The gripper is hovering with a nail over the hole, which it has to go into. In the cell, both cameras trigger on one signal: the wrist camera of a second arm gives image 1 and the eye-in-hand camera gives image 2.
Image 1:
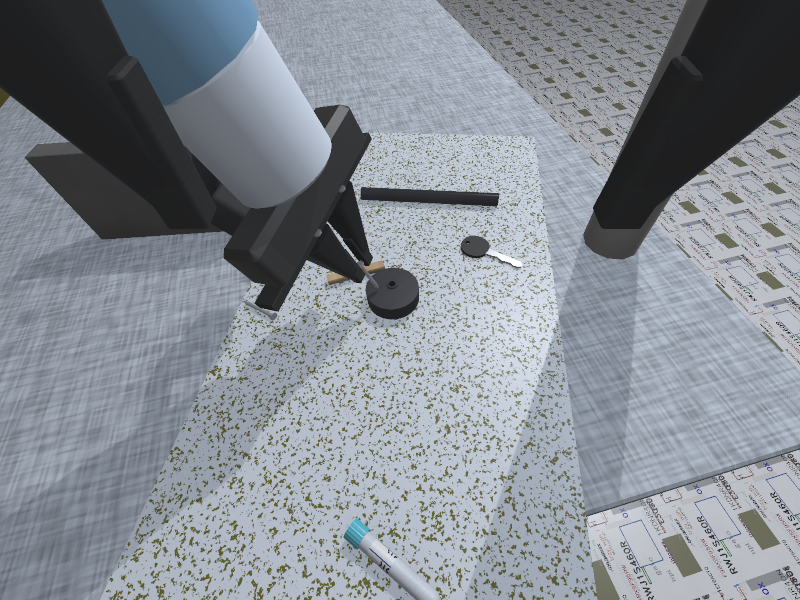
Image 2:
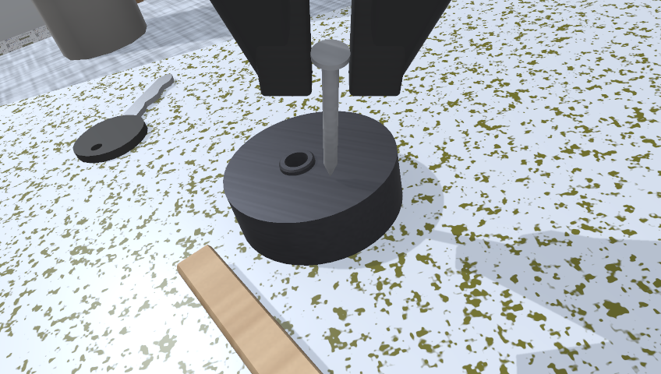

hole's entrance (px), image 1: [392, 283]
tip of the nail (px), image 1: [378, 288]
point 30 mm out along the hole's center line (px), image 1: [389, 257]
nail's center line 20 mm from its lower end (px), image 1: [367, 274]
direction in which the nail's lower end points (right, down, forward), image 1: [0.35, 0.49, 0.80]
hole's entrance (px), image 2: [296, 159]
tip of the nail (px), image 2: [330, 174]
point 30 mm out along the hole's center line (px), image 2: [259, 40]
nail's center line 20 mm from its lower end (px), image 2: [330, 112]
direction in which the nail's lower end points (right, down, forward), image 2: [0.00, 0.57, 0.82]
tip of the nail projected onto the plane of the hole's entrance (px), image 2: [330, 175]
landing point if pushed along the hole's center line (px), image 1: [378, 288]
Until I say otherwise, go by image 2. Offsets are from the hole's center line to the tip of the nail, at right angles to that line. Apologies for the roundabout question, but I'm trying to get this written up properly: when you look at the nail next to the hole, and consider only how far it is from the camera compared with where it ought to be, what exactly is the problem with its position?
It's too close to the camera
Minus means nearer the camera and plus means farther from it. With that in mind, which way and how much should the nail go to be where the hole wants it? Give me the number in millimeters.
+9.6 mm
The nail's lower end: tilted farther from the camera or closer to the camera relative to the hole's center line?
farther
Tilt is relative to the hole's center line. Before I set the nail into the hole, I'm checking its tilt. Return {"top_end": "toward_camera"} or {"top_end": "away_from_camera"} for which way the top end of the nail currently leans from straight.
{"top_end": "toward_camera"}
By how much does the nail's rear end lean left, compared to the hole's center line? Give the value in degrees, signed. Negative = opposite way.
-8
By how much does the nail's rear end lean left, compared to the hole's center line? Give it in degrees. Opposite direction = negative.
-8
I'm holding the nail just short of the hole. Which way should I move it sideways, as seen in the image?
Left.
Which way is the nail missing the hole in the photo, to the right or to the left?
It's missing it to the right.
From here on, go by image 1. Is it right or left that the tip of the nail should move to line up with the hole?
right
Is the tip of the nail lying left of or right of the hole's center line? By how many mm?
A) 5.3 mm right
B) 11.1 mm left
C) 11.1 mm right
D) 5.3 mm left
B
